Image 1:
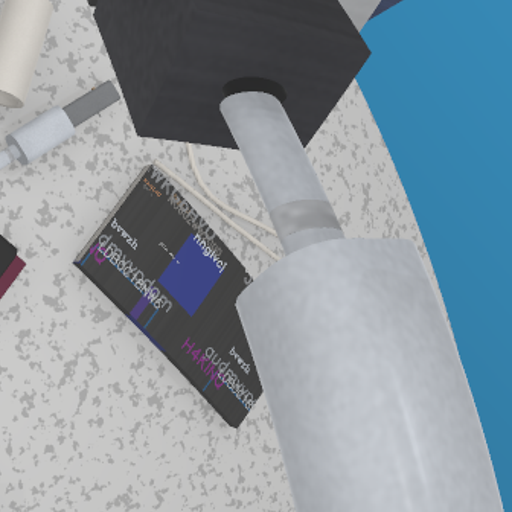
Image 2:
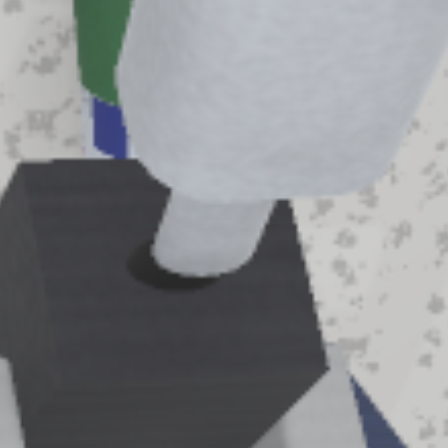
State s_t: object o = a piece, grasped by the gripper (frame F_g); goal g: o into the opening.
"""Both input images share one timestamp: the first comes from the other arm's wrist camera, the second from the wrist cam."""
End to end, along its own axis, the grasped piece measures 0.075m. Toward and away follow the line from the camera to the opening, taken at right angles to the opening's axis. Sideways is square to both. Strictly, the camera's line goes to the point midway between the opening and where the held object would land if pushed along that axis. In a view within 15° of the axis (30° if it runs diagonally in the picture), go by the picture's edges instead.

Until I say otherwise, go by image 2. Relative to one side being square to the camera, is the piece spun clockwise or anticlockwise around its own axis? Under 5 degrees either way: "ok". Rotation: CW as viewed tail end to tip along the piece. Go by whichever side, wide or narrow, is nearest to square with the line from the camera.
Anticlockwise

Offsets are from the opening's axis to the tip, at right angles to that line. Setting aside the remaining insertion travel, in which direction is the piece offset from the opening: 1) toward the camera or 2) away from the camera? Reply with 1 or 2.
2

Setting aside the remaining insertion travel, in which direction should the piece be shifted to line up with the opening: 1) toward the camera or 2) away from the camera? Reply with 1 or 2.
1

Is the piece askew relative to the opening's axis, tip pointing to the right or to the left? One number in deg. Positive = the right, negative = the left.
8

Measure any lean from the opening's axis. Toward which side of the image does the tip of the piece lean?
Right
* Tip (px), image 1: (249, 104)
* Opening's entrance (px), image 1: (255, 92)
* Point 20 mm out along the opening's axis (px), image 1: (336, 297)
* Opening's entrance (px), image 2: (176, 264)
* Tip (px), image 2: (202, 252)
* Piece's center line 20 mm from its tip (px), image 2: (273, 63)
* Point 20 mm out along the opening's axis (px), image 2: (296, 99)
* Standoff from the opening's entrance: 1.5 mm
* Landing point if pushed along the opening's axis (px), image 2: (194, 263)
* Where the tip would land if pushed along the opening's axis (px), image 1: (243, 91)
